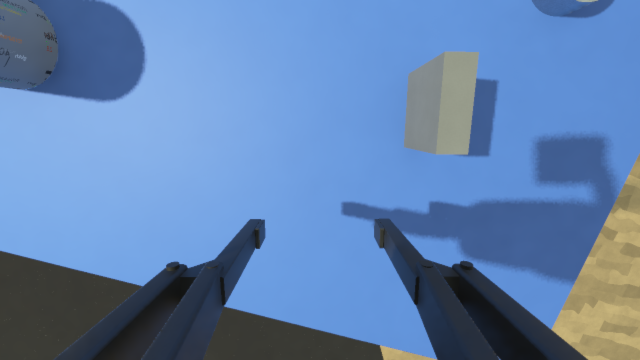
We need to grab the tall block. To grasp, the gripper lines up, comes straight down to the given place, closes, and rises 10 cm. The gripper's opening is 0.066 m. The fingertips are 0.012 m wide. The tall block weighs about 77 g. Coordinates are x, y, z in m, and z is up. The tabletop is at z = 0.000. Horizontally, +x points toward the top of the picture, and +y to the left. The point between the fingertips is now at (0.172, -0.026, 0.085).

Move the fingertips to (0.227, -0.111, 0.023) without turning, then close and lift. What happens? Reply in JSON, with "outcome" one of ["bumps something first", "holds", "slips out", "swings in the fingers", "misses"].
{"outcome": "holds"}

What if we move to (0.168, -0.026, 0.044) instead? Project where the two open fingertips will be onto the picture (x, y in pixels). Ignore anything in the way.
(276, 214) and (363, 214)

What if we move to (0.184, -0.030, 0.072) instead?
(274, 203) and (376, 203)

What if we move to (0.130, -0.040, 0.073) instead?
(292, 281) and (389, 281)

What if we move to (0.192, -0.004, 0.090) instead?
(224, 200) and (339, 199)
